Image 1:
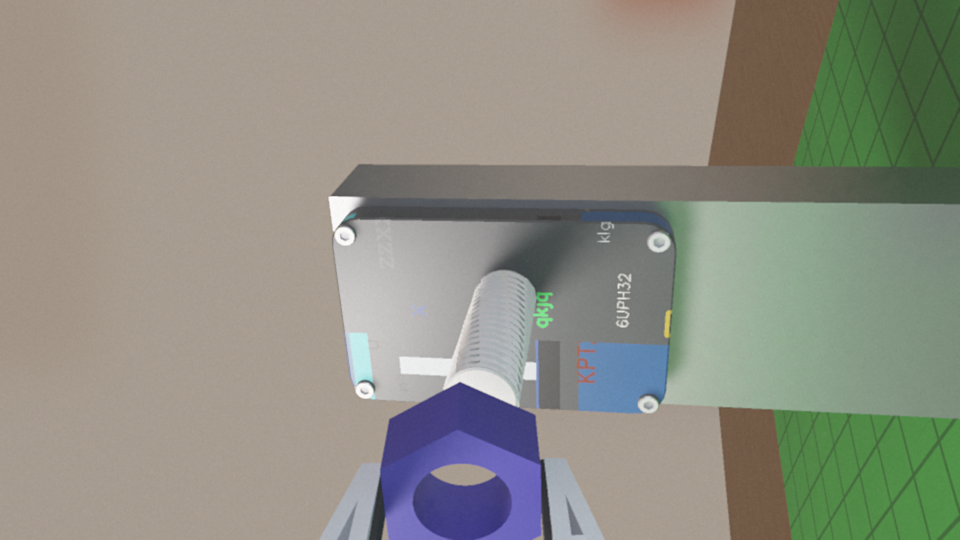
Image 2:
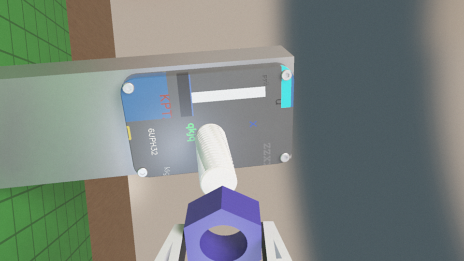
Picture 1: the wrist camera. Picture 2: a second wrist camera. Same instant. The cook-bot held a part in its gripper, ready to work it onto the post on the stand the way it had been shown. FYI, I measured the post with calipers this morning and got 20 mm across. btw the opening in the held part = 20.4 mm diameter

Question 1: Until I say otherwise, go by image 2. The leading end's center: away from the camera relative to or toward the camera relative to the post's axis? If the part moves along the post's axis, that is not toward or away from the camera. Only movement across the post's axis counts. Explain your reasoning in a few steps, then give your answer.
Image 2: leading end at (224, 218), post at (218, 183)
Image 1: leading end at (464, 449), post at (480, 400)
Let g be the gap along the axis, d the offset away from image 2's camera, and s the offset to the right in image 2
s ≈ -0.4 mm
In image 2 it looks 16.2 mm out along the axis: 0.55 g + 0.84 d = 16.2
In image 1 it looks 11.4 mm out along the axis: 0.6 g - 0.76 d + 0.26 s = 11.4
Solving: g = 23.8 mm, d = 3.7 mm
Final answer: away
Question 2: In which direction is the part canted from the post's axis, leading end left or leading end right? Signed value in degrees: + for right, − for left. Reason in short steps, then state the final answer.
Leading end at (224, 218)
10 mm back along its center line: (223, 233)
If it were straight, that would be at (227, 232)
The difference has a component of 3.2 px left
At about 2.28 px/mm, that's 3.2 / 2.28 = 1.4 mm
Its rear end leans asin(1.4 / 10) = 8° that way, so its leading end points right
Final answer: 8
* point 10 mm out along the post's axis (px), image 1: (474, 424)
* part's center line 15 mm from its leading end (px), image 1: (462, 496)
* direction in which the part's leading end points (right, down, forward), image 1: [0.01, -0.43, 0.90]
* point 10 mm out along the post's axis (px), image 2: (220, 194)
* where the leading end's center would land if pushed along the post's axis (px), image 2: (219, 189)
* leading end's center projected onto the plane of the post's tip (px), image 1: (479, 388)
